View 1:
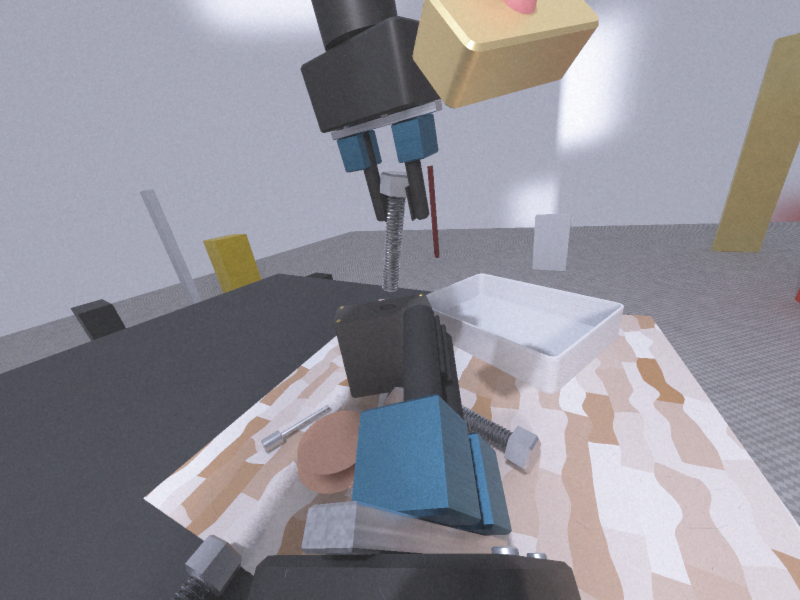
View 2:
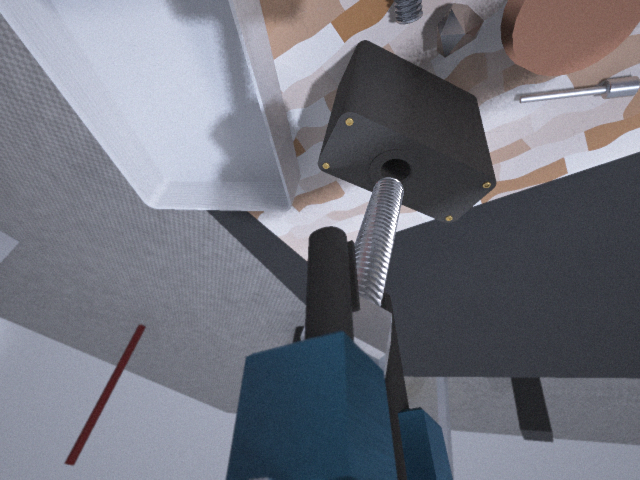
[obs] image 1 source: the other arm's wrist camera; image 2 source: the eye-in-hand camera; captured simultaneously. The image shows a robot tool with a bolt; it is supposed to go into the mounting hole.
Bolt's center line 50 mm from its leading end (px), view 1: (393, 239)
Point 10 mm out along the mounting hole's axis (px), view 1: (386, 297)
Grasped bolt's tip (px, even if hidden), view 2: (388, 189)
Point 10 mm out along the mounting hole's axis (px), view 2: (394, 183)

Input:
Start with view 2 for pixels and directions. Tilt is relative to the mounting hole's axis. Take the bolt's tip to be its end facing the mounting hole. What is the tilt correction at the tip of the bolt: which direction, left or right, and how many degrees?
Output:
Left, 6°
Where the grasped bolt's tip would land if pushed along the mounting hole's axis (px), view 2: (390, 166)
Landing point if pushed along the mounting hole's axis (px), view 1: (392, 306)

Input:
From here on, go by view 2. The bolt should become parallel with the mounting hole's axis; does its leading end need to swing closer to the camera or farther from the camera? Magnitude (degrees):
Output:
Closer, 13°

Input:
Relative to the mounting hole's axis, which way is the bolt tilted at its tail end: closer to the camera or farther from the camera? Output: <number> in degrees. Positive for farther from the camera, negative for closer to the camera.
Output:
-13
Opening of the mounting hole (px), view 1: (387, 306)
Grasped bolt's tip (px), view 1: (389, 288)
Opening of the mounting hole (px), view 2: (395, 172)

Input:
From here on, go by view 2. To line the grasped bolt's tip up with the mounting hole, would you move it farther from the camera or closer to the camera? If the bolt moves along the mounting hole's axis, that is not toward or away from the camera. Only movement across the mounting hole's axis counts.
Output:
Farther

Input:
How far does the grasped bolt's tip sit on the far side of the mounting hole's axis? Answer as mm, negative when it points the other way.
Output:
-4

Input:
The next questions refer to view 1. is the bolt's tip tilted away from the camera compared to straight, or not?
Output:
yes
